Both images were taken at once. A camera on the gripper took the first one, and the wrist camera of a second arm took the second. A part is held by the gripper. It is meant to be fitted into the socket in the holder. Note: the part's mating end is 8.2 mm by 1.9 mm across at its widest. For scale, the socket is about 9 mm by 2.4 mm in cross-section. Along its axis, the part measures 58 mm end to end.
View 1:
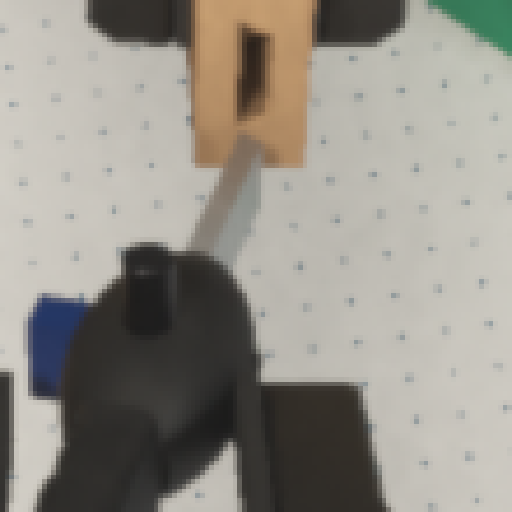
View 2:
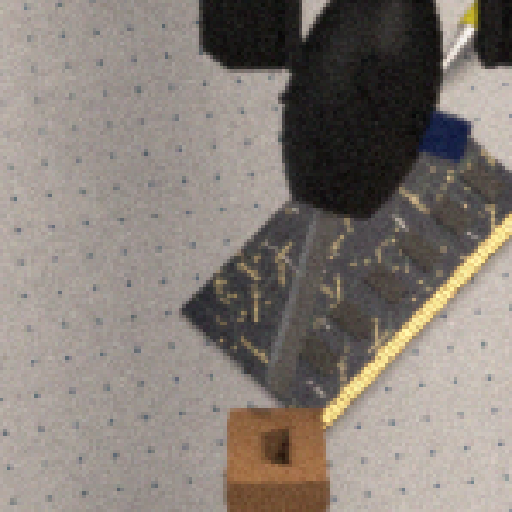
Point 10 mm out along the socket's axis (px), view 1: (259, 125)
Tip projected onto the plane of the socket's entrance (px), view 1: (249, 156)
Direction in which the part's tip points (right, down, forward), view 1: [0.27, -0.63, 0.73]
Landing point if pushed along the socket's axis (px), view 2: (275, 412)
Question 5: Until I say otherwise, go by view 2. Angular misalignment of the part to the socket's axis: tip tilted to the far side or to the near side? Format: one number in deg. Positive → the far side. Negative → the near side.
-10
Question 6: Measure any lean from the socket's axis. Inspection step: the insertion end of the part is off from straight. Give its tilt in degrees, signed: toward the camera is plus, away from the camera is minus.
10°
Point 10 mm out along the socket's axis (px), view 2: (275, 344)
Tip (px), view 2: (275, 384)
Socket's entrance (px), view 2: (276, 443)
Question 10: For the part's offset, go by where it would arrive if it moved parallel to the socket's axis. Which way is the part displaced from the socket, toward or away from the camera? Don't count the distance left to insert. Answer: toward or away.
away
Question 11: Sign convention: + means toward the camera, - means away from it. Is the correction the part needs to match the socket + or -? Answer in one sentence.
The correction is +.
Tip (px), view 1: (251, 171)
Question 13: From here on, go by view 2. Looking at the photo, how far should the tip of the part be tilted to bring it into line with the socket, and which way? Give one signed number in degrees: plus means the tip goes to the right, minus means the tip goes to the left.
17°
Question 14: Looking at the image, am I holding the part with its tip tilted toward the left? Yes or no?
Yes
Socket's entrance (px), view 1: (253, 77)
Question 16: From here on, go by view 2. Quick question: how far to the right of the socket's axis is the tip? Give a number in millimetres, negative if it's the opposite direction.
0.0
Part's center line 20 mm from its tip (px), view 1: (187, 311)
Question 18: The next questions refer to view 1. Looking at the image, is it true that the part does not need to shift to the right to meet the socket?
No
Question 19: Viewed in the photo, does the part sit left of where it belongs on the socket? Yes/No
Yes
